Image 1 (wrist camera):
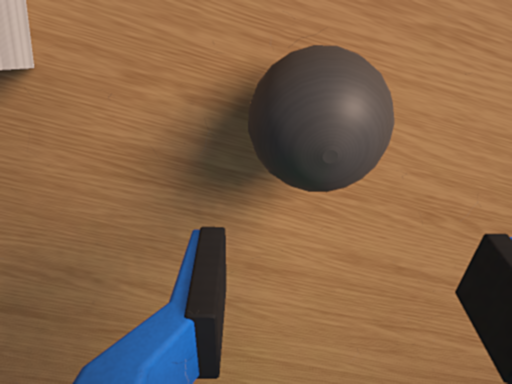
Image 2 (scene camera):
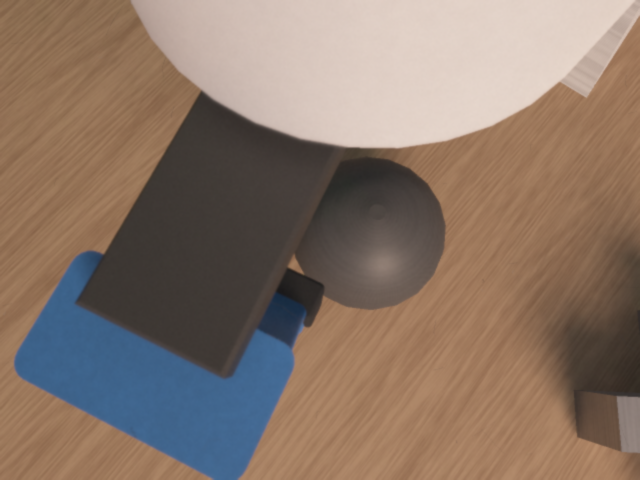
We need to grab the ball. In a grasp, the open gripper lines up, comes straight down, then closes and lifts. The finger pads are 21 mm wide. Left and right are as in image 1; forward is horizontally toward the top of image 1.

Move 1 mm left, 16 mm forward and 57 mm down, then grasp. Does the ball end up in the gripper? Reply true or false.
true

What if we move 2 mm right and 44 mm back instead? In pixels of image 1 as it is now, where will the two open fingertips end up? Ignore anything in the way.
(236, 349) and (432, 353)

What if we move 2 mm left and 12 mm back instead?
(221, 288) and (447, 292)

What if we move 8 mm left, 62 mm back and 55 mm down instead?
(223, 269) and (361, 272)

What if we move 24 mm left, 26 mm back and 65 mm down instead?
(185, 197) and (333, 201)

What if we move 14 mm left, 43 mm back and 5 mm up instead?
(188, 360) and (391, 363)

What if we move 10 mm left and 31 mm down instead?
(203, 195) and (399, 200)
